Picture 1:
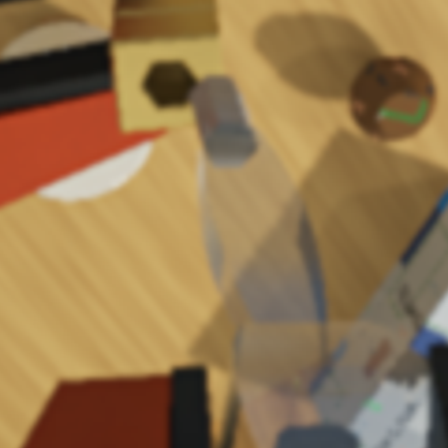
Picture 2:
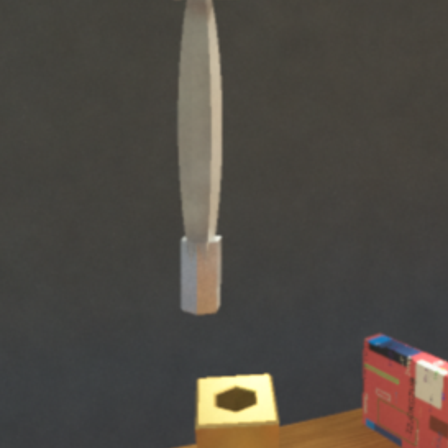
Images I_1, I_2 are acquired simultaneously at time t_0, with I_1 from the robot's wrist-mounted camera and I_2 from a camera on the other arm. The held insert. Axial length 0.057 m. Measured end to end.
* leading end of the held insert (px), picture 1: x=215, y=95
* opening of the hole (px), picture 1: x=169, y=85
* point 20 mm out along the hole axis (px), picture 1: x=169, y=182
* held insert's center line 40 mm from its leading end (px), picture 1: x=300, y=379
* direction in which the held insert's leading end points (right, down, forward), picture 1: [-0.12, -0.36, 0.92]
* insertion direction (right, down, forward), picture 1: [0.00, -0.31, 0.95]
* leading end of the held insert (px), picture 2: x=201, y=308
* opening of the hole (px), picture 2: x=235, y=398
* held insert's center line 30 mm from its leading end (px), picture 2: x=200, y=64
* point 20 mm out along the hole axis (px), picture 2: x=227, y=251
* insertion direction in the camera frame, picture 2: [0.09, 0.90, 0.43]
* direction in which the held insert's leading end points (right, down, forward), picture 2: [0.01, 0.94, 0.34]
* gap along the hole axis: 10.9 mm
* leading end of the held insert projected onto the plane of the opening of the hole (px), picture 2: x=206, y=380
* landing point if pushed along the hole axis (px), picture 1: x=211, y=47
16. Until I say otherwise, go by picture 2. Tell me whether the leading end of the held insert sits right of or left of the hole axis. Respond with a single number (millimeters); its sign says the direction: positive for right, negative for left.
-3.7
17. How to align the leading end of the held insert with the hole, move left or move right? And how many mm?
right, 3.7 mm
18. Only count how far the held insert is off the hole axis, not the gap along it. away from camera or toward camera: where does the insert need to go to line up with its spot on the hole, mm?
toward camera, 4.6 mm
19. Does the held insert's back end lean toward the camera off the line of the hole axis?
no
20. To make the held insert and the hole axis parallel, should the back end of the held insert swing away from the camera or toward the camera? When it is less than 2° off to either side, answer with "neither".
toward
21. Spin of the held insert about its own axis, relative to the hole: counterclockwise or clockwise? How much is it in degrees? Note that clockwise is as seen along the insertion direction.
clockwise, 10°
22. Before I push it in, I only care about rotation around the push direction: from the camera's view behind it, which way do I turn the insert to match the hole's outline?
Counterclockwise
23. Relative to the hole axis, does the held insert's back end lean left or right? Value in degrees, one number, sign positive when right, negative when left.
4
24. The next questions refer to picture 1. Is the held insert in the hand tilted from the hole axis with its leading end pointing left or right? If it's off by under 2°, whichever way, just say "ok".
left
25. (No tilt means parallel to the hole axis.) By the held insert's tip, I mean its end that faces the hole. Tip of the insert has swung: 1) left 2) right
1
